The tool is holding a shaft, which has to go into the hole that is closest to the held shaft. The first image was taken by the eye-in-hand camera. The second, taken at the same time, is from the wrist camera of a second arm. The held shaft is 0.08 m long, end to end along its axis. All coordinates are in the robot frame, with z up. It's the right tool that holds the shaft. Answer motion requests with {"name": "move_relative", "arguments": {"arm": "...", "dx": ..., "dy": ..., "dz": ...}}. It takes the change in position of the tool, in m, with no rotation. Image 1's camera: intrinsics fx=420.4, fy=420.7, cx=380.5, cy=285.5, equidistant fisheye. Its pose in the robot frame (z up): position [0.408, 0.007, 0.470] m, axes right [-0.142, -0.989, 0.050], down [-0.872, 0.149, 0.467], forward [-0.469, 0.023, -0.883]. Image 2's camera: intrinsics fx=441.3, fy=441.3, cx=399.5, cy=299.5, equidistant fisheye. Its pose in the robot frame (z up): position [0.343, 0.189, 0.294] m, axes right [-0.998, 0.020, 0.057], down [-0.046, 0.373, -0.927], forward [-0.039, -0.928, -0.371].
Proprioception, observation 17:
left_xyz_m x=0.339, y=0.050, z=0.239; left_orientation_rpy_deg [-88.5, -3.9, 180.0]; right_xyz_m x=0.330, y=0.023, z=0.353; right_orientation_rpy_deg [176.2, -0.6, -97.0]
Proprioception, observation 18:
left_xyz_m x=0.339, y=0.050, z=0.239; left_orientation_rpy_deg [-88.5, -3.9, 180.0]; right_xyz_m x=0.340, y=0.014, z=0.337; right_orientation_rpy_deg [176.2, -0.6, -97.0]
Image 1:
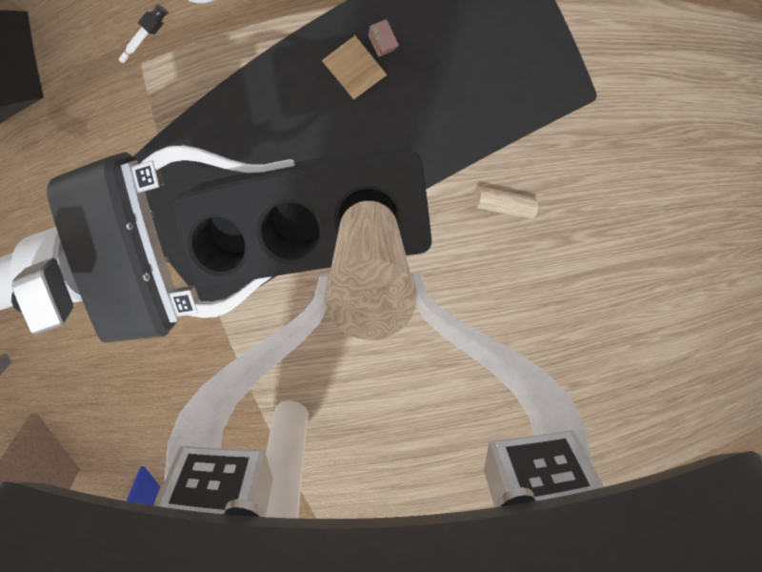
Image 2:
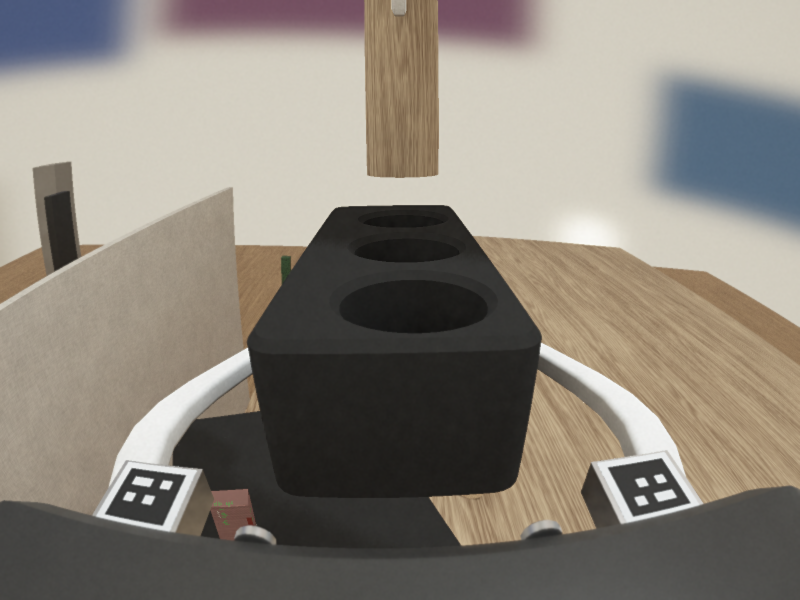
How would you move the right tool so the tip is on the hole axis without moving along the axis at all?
{"name": "move_relative", "arguments": {"arm": "right", "dx": 0.000, "dy": 0.000, "dz": 0.000}}

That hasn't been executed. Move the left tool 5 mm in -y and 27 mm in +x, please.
{"name": "move_relative", "arguments": {"arm": "left", "dx": 0.027, "dy": -0.005, "dz": 0.000}}
